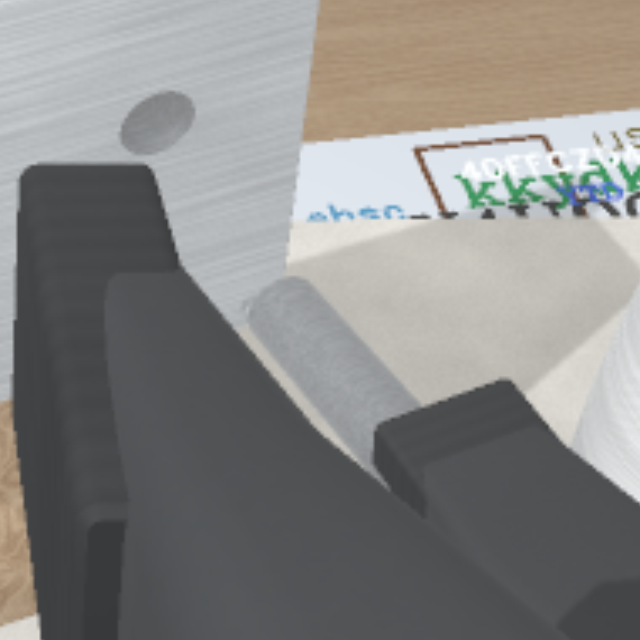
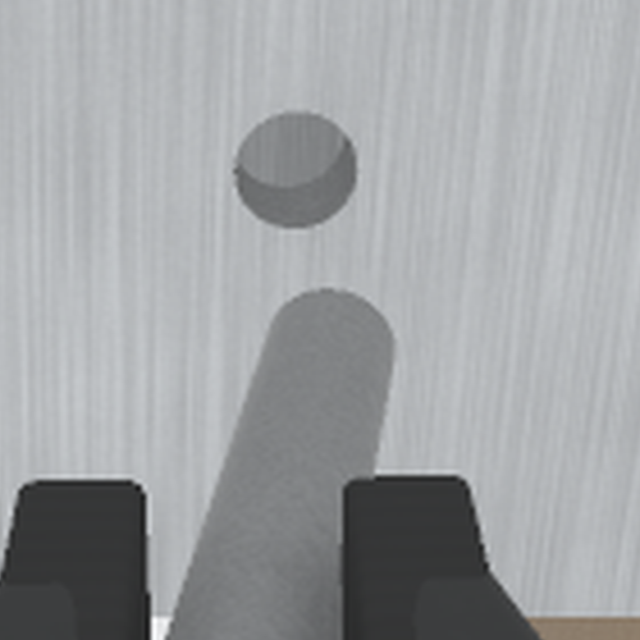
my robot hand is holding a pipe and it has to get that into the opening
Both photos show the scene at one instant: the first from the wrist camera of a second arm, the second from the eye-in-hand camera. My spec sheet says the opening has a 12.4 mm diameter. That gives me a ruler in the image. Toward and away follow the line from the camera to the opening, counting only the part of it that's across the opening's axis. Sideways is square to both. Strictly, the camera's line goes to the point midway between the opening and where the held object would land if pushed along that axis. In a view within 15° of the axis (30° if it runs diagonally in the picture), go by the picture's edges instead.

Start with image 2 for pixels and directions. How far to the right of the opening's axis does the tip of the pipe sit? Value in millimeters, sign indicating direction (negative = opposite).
-1
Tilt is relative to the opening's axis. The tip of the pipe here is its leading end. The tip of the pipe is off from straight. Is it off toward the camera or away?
away
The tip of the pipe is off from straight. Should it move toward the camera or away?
toward
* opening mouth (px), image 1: (157, 123)
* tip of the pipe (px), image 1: (282, 309)
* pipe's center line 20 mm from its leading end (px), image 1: (357, 395)
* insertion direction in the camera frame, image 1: [-0.32, -0.60, 0.73]
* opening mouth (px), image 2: (296, 171)
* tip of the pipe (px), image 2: (330, 348)
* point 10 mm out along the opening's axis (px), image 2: (304, 206)
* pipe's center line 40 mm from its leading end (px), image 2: (258, 631)
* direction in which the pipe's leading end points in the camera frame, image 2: [0.14, -0.44, 0.89]
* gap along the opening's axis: 41 mm
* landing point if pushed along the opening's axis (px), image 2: (290, 174)
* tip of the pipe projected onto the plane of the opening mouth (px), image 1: (155, 121)
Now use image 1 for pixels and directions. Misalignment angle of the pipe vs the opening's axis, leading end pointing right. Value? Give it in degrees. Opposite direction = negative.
-5
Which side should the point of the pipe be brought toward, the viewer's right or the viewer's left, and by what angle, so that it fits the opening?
The viewer's right, 5°
